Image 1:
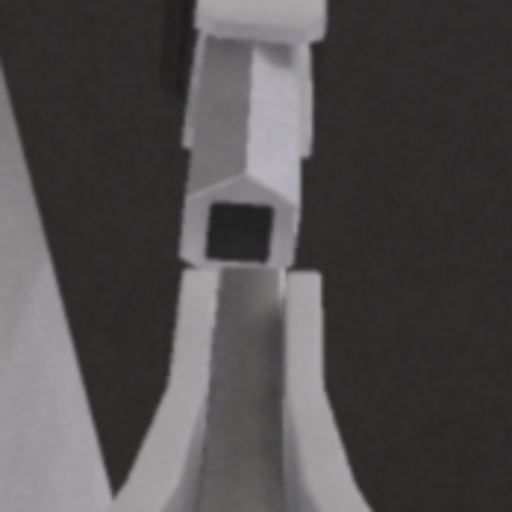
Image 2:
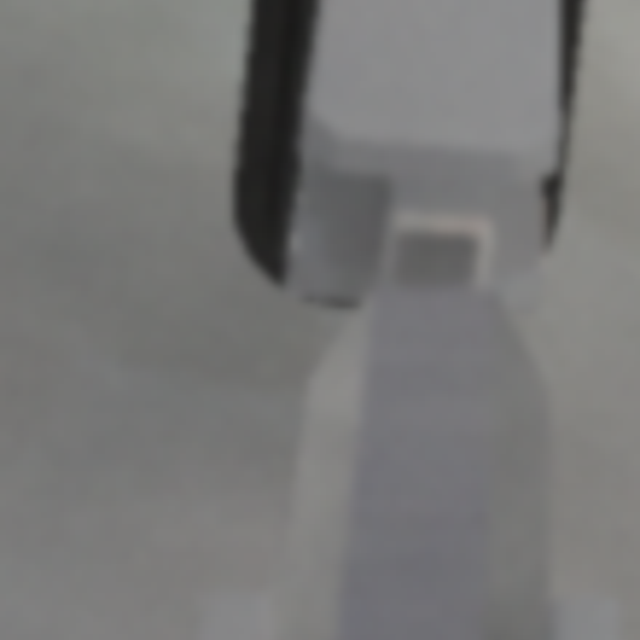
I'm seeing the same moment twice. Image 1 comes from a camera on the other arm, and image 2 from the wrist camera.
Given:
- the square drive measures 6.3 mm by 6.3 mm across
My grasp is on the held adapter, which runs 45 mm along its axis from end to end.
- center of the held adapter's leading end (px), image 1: [239, 232]
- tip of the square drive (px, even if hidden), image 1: [251, 291]
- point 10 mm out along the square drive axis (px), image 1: [253, 235]
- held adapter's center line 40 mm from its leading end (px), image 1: [249, 63]
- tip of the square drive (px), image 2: [435, 269]
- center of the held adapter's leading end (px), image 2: [429, 379]
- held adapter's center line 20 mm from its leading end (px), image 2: [415, 580]
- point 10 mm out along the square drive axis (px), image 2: [430, 353]
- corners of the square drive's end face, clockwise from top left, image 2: [395, 225], [484, 232], [474, 313], [386, 306]
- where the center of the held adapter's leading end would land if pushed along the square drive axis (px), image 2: [434, 292]
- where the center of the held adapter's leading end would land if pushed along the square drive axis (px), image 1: [235, 290]
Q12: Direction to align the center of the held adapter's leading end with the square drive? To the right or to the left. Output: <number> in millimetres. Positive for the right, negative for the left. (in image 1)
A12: +1.5
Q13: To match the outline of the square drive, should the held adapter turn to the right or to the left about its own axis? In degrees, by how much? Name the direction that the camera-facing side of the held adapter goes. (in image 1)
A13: left, 3°
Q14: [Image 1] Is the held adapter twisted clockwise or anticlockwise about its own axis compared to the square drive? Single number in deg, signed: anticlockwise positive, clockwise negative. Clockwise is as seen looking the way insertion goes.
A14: +3
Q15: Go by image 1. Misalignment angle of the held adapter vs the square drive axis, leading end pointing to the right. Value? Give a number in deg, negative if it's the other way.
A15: 0
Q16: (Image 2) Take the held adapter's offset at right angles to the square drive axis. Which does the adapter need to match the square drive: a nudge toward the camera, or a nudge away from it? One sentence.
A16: It needs a nudge toward the camera.
